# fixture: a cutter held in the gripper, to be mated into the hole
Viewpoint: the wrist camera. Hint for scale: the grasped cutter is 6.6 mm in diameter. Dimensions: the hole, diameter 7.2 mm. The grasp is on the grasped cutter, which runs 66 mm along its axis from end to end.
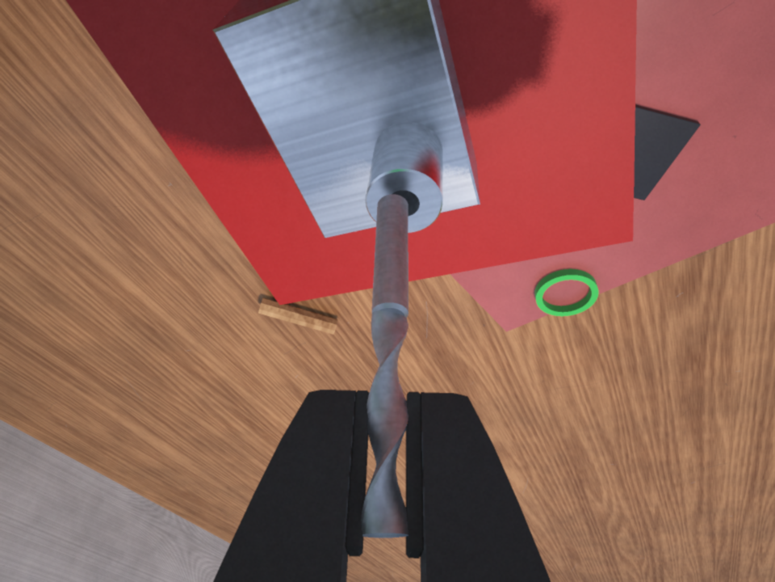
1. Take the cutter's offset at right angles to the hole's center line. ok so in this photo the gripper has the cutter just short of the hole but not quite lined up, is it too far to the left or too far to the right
too far to the left
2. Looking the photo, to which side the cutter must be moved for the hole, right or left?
Right
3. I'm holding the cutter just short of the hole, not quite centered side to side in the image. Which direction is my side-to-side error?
Leftward.
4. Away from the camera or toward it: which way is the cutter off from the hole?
toward
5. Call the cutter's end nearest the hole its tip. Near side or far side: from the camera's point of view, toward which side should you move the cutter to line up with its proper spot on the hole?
Far side
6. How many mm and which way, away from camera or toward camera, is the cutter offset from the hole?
2.3 mm toward the camera.
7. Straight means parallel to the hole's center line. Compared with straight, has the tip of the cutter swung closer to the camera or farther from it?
closer
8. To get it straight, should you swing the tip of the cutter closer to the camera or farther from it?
farther
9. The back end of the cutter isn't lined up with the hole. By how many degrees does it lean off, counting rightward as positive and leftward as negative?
+4°
